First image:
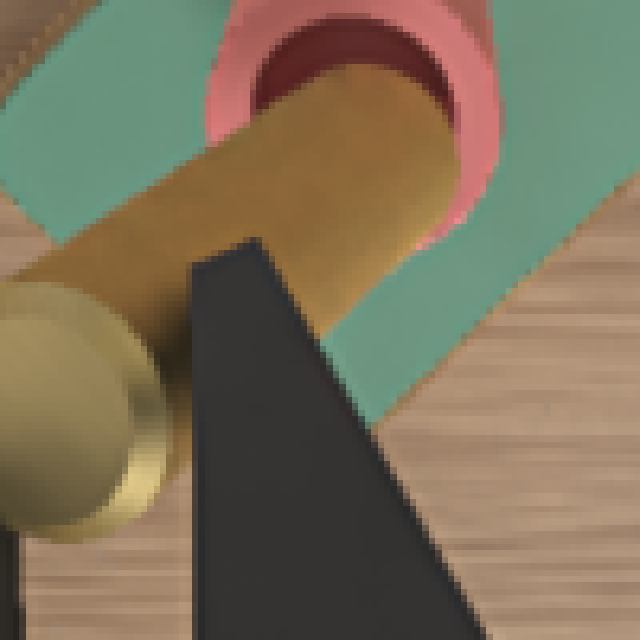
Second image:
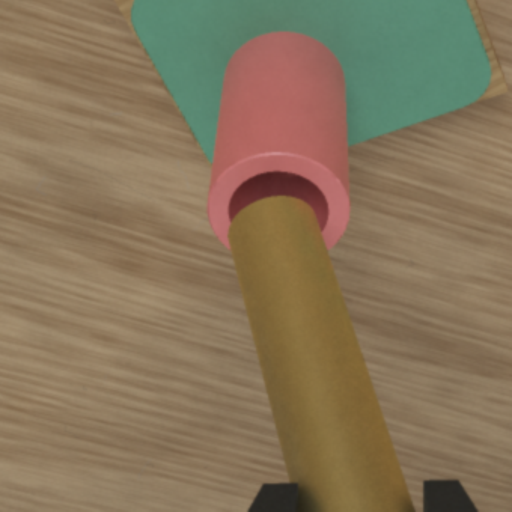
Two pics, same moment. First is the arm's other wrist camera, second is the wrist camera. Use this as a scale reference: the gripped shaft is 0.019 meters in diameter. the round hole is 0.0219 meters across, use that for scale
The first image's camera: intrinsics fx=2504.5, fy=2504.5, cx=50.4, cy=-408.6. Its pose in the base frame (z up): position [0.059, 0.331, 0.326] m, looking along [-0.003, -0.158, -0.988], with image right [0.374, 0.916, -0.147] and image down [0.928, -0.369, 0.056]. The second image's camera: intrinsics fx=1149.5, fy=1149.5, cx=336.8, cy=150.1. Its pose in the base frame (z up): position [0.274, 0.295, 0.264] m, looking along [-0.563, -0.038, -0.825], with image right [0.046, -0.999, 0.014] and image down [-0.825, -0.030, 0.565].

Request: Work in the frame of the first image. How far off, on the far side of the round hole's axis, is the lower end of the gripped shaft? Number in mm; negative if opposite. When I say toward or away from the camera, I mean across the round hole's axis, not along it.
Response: 2
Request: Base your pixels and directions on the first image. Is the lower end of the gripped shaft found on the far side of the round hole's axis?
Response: yes
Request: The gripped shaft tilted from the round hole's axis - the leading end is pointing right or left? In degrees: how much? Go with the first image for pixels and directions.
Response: right, 16°
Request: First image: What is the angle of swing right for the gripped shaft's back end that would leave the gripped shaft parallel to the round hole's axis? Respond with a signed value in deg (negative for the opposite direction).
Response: 16
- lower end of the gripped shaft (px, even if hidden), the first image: (373, 153)
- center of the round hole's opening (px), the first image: (352, 118)
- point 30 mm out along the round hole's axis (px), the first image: (343, 203)
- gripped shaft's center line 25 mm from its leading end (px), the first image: (295, 215)
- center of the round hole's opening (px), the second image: (278, 212)
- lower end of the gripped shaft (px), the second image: (270, 222)
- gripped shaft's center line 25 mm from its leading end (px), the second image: (296, 312)
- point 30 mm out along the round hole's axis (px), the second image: (274, 305)
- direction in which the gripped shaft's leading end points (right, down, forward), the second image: [-0.25, -0.65, 0.71]
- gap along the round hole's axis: 7 mm
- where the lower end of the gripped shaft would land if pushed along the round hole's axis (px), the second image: (271, 202)
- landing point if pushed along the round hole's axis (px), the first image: (375, 135)
